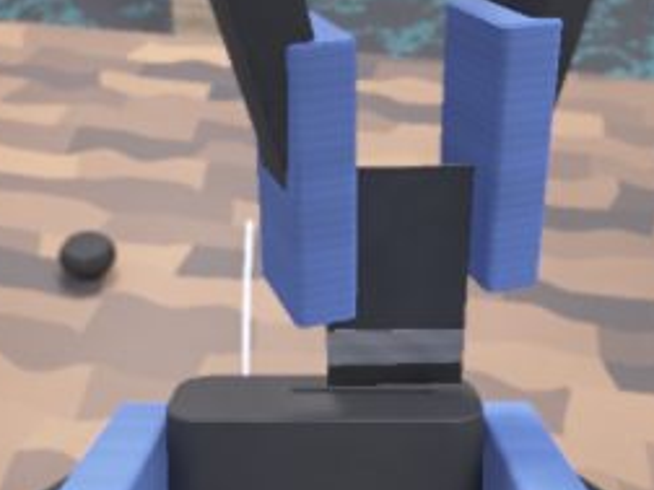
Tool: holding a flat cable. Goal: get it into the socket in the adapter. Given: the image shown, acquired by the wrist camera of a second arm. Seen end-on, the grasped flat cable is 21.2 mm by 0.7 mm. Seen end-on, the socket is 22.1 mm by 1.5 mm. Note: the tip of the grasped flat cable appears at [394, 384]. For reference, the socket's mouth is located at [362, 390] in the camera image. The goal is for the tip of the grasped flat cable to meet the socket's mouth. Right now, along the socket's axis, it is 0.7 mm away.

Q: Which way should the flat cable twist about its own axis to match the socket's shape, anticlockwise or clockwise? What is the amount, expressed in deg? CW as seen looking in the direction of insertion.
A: clockwise, 2°
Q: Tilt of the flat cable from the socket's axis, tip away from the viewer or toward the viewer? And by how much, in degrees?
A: away, 16°
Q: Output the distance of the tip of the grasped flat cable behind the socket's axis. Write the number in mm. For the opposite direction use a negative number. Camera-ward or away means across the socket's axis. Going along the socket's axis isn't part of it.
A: 1.2
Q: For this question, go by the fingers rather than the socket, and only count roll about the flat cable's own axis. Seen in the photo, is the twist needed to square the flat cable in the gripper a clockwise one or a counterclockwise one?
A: It's a counterclockwise twist.
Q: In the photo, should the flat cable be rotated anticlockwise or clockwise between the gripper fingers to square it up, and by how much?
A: It should be rotated 18° anticlockwise between the fingers.
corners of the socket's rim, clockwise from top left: [291, 388], [432, 388], [433, 391], [291, 391]
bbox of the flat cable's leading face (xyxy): [328, 381, 460, 386]
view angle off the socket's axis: 72°
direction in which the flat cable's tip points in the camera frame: [0.01, 0.90, 0.44]
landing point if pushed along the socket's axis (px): [394, 388]
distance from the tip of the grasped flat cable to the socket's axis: 5.2 mm
